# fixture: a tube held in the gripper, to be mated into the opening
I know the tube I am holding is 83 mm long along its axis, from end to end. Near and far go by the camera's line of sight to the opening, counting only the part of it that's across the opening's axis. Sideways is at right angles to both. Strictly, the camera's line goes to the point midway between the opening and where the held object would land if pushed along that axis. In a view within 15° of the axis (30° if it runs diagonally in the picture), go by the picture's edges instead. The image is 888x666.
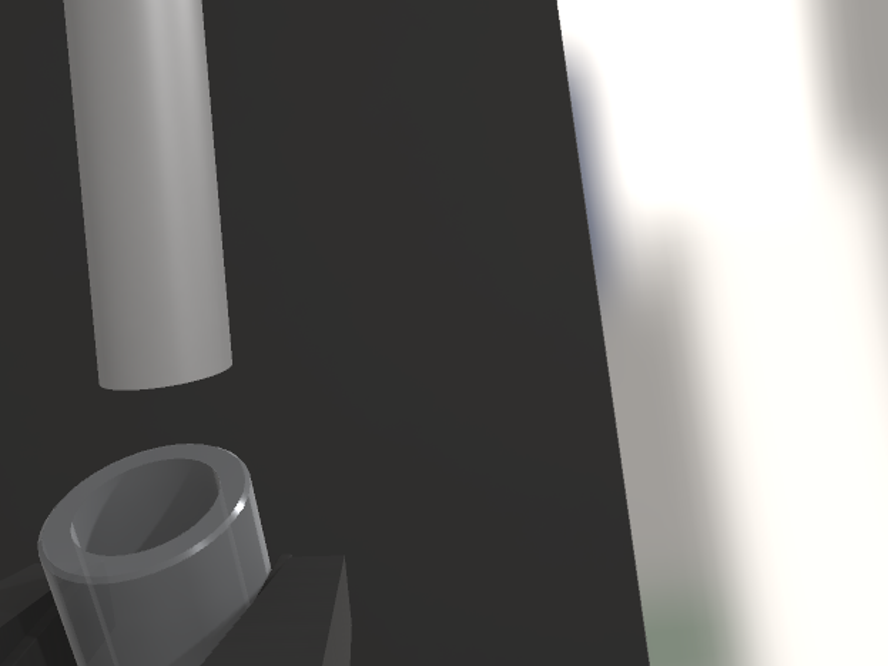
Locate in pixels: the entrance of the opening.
(147, 503)

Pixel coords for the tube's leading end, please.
(167, 372)

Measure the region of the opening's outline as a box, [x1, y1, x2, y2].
[71, 458, 219, 555]

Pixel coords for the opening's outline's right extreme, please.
(218, 477)

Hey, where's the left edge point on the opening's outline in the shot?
(70, 532)

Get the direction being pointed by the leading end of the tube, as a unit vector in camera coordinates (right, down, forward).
[0.06, 1.00, 0.06]

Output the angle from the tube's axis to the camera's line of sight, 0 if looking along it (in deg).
78

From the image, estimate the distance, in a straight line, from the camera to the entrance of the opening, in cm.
9.5 cm

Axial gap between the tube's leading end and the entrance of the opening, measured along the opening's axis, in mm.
10.9 mm

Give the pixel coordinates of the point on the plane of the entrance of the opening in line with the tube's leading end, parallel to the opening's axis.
(192, 469)

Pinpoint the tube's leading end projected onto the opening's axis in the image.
(118, 403)

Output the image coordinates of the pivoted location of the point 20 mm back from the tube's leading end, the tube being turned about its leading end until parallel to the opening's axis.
(115, 167)

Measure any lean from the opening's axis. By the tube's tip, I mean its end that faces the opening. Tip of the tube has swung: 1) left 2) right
1

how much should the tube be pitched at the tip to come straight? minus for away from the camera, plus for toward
-17°

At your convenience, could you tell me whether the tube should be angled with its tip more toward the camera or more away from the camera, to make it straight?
Away

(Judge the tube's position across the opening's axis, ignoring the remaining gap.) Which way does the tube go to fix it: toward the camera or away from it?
Toward the camera, 2.7 mm.

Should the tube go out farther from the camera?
No
